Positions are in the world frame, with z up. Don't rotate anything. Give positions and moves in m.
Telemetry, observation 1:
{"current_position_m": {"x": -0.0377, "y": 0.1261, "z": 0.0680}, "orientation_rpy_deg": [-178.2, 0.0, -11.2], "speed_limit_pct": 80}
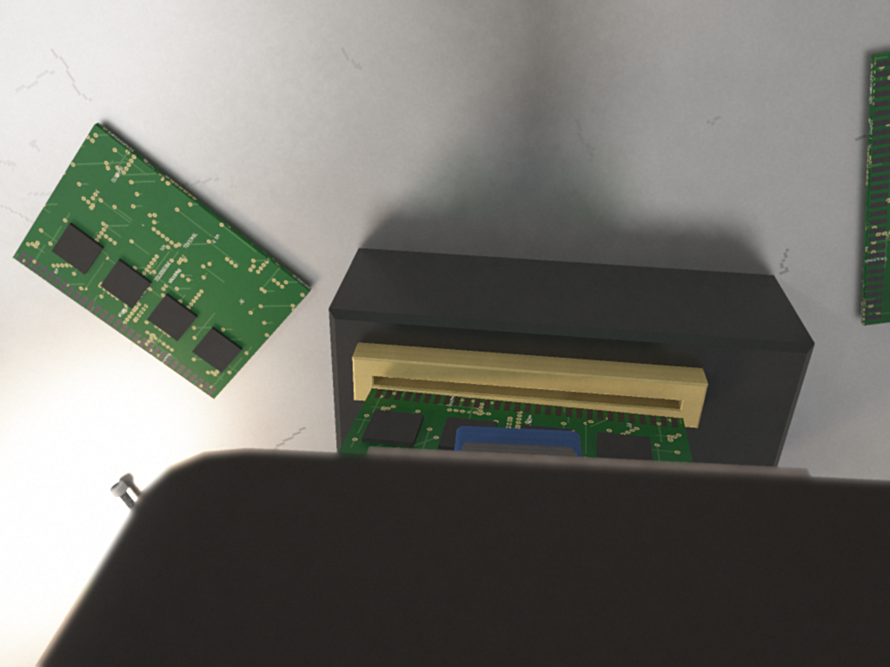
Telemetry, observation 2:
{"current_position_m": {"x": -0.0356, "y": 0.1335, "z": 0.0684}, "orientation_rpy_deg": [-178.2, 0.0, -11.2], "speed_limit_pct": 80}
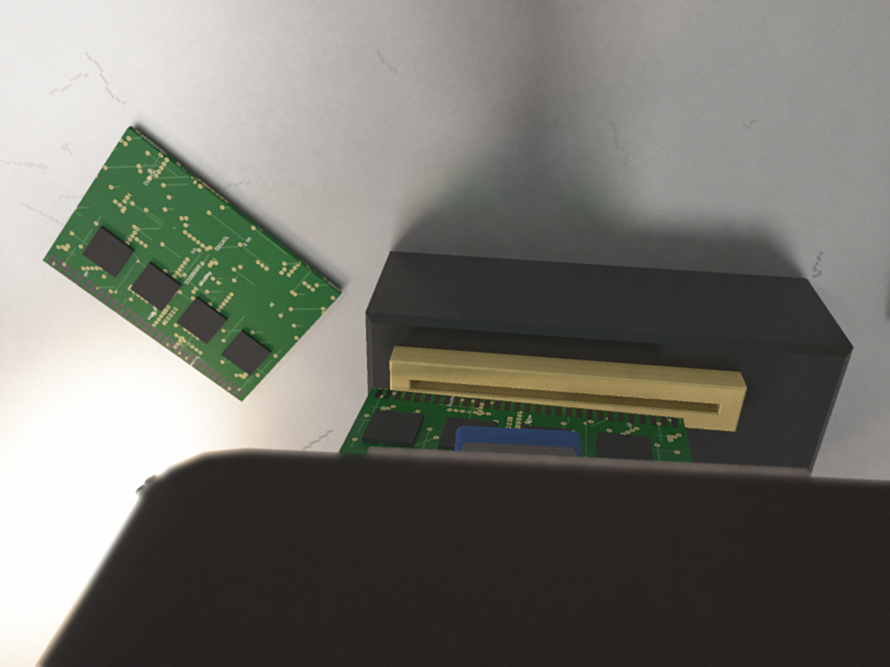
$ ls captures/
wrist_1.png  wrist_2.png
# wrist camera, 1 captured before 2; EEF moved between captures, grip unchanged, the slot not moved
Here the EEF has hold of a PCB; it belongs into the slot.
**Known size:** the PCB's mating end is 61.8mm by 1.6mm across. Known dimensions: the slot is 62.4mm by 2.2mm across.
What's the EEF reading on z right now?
0.0684
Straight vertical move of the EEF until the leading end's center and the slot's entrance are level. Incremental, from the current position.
{"x": 0.0000, "y": 0.0000, "z": -0.0041}
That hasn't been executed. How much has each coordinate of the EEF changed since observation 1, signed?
{"x": 0.0021, "y": 0.0074, "z": 0.0004}
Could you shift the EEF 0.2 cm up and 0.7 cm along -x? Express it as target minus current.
{"x": -0.0070, "y": 0.0000, "z": 0.0020}
